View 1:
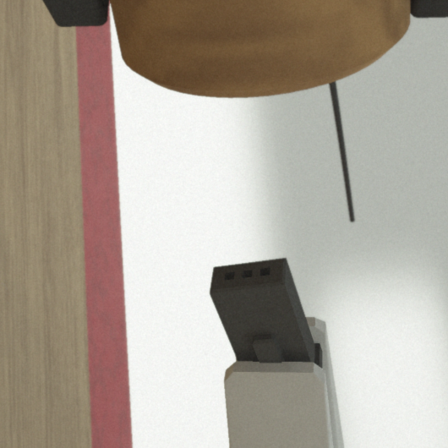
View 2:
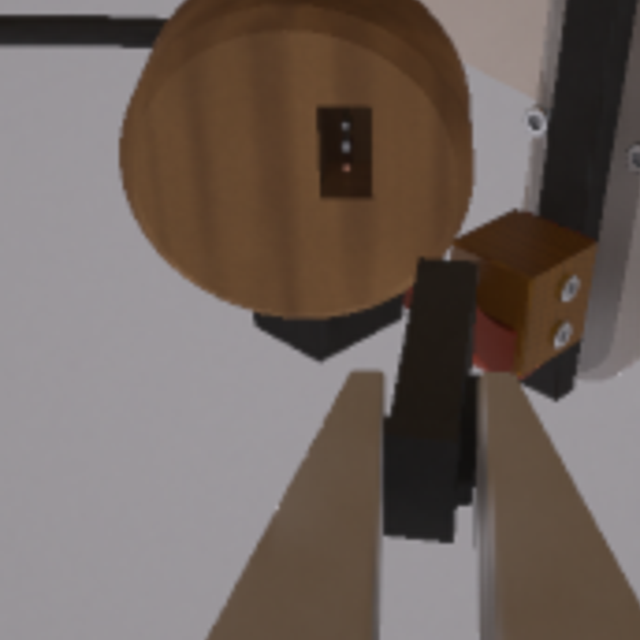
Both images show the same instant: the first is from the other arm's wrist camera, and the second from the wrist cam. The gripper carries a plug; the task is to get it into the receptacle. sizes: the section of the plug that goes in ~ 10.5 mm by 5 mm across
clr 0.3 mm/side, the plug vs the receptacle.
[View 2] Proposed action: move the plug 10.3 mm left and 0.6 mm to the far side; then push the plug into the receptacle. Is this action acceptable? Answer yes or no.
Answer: No. Tilt the plug's tail end 6° right and 8° to the near side, pivoting on its tip. Then make that move, and slide it straight in.

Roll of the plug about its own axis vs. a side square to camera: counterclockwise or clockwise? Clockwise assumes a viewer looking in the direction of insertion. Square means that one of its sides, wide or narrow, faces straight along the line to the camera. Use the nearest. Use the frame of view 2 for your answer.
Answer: Counterclockwise
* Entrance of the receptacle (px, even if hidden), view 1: [232, 58]
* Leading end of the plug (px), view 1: [247, 273]
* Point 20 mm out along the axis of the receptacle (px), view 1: [249, 187]
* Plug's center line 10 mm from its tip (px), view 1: [265, 322]
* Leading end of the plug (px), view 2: [447, 303]
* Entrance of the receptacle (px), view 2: [345, 153]
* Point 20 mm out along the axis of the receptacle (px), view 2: [333, 257]
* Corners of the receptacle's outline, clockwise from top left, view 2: [315, 105], [371, 105], [373, 199], [320, 199]
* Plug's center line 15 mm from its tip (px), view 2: [427, 433]
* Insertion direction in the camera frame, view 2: [0.05, -0.57, 0.82]
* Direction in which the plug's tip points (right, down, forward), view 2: [0.16, -0.67, 0.72]
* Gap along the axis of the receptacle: 27.3 mm
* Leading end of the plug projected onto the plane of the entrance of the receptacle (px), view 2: [443, 152]
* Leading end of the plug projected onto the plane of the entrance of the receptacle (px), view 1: [220, 94]

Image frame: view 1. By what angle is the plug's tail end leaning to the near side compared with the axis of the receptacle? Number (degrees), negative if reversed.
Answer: -5

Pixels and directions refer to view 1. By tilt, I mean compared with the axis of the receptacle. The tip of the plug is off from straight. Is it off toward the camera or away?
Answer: toward
